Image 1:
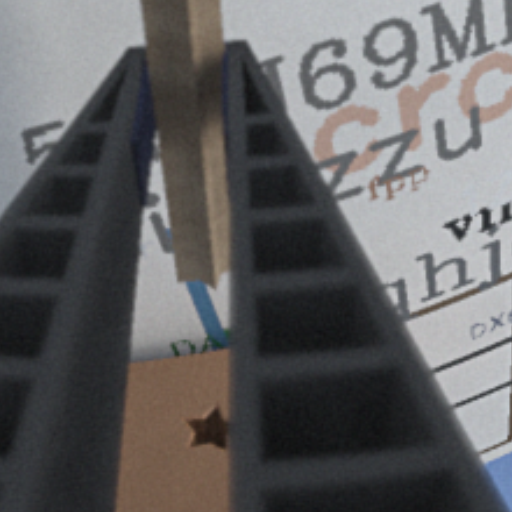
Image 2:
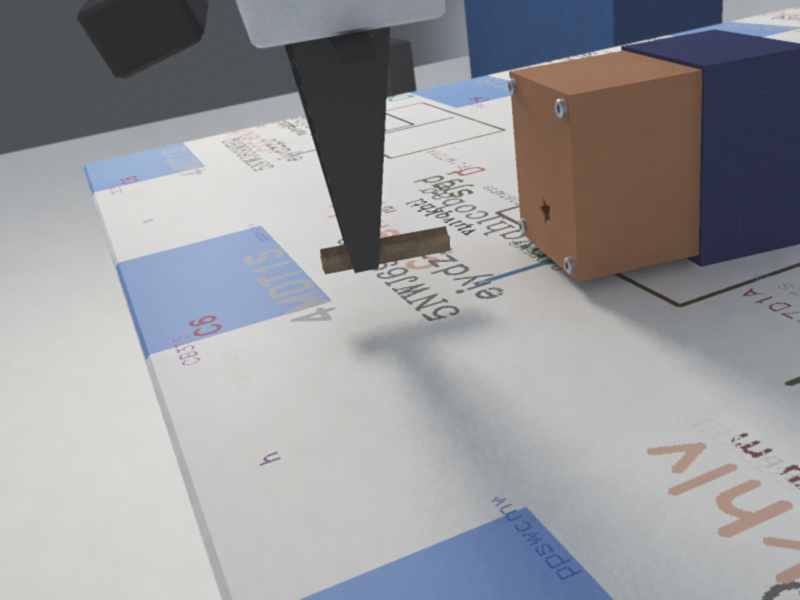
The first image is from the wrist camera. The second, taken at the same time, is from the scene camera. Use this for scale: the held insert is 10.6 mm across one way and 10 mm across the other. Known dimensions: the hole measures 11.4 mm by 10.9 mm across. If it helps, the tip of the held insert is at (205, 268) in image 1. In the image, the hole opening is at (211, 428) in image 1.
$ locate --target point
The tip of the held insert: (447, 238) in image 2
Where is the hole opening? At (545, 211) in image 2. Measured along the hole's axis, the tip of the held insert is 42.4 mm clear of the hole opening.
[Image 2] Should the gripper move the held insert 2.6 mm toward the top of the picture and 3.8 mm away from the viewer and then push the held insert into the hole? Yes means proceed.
No. That move goes the wrong way. Turn the held insert 10° anticlockwise, as seen from its tail end. Shift the held insert 2.6 mm toward the top of the picture and 3.8 mm toward the viewer. Then guide it straight in.
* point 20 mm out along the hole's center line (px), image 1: (203, 370)
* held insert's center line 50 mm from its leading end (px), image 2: (329, 260)
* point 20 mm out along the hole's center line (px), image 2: (500, 221)
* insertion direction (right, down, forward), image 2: [0.96, -0.21, 0.15]
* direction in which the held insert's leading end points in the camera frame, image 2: [0.97, -0.19, 0.17]
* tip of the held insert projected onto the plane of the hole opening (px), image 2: (543, 218)
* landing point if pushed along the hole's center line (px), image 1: (221, 411)
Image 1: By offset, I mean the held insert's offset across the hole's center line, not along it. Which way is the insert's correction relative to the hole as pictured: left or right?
Left
